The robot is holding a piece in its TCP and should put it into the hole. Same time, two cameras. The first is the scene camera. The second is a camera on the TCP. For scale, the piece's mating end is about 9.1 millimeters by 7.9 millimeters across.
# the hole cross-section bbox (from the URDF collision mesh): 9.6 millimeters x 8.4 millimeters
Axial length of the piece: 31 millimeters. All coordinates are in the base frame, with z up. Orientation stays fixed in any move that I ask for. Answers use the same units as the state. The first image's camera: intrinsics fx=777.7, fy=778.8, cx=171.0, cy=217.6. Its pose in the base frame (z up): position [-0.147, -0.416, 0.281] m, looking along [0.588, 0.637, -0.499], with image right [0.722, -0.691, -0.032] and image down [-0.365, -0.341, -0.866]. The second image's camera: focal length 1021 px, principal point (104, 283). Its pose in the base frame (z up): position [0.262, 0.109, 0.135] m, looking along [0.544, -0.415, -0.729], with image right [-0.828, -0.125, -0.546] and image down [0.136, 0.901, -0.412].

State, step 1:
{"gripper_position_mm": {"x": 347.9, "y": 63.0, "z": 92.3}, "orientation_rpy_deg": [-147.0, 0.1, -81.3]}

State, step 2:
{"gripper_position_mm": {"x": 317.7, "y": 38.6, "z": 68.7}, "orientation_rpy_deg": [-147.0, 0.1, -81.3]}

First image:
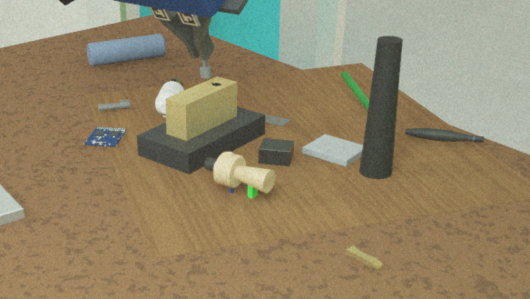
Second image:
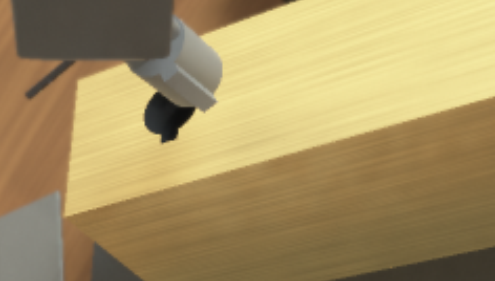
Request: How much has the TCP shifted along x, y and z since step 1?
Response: {"x": -30.2, "y": -24.4, "z": -23.6}
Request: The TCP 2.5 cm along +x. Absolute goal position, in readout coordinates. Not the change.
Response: {"x": 342.7, "y": 38.6, "z": 68.7}
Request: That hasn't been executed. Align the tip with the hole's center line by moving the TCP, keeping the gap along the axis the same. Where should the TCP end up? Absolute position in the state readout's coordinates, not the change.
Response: {"x": 326.0, "y": 35.5, "z": 68.7}
